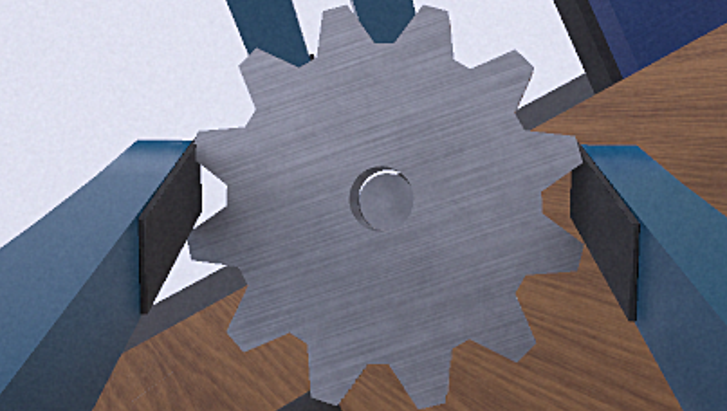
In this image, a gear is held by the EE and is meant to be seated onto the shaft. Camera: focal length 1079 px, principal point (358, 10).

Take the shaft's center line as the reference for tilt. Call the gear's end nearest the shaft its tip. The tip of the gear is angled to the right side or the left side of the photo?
It is angled to the right side.
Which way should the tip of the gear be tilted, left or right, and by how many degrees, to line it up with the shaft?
Left, 5.9 degrees
